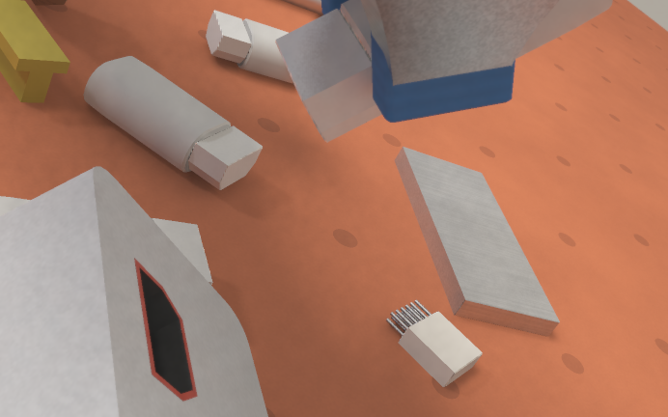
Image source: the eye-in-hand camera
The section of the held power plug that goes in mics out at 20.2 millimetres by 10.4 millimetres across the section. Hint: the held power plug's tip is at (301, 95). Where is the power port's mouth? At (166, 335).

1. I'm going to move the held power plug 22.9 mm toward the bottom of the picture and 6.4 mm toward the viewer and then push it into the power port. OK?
No. Twist the held power plug 4.1° anticlockwise, as seen from its tail end. Then make that move, and guide it straight in.
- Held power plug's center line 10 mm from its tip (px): (358, 66)
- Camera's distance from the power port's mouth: 12.6 cm
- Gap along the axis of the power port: 34.4 mm
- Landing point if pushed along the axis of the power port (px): (104, 197)
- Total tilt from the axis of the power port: 0.5°
